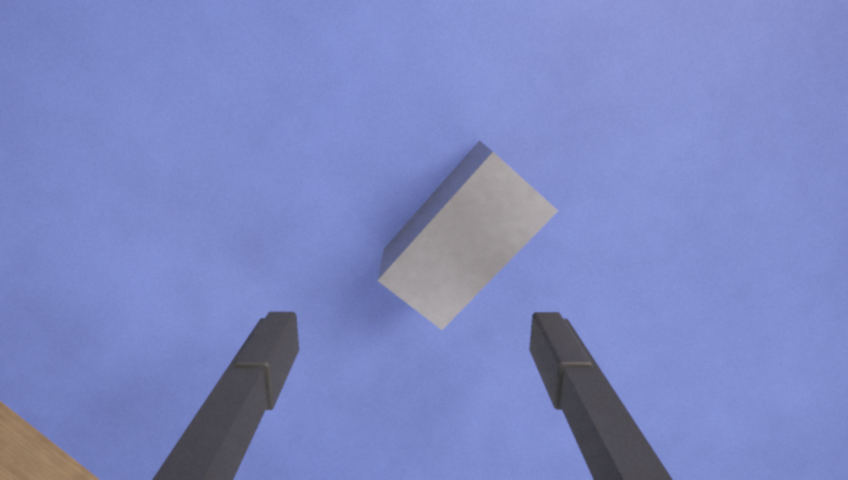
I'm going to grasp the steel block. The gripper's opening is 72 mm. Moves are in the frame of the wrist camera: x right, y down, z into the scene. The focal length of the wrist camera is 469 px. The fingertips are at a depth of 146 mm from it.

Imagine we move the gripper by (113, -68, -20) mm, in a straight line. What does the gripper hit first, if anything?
The steel block

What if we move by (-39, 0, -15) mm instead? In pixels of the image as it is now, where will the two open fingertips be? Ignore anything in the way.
(142, 342) and (402, 342)

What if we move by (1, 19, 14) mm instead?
(311, 380) and (523, 380)

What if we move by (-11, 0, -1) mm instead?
(261, 332) and (495, 332)

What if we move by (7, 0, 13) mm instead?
(330, 324) and (542, 324)

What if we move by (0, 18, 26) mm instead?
(317, 366) and (514, 366)
